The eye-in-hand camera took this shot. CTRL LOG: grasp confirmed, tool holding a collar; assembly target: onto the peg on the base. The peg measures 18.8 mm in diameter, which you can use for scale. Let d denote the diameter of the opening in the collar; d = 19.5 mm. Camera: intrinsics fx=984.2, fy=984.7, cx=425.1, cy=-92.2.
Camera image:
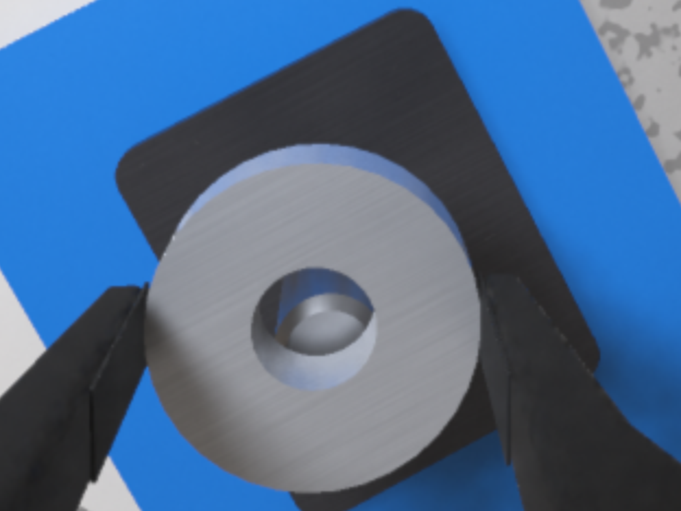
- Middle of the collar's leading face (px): (317, 298)
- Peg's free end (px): (329, 353)
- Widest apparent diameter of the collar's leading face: 316 px
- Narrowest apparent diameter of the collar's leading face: 304 px
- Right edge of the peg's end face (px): (372, 352)
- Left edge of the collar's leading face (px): (158, 296)
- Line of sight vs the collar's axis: 24°
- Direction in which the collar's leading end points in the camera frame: [-0.06, -0.04, 1.00]
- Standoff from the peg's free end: 2.1 mm
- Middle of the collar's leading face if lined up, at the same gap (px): (329, 359)
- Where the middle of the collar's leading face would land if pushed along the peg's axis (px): (317, 292)
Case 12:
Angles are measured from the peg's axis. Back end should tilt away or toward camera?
away
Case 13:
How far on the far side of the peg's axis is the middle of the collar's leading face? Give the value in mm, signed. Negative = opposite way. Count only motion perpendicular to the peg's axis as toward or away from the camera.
-10.5
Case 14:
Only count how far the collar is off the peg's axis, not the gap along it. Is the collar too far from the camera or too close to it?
Too close to the camera, by 10.5 mm.
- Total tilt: 2°
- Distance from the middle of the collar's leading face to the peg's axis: 10.7 mm
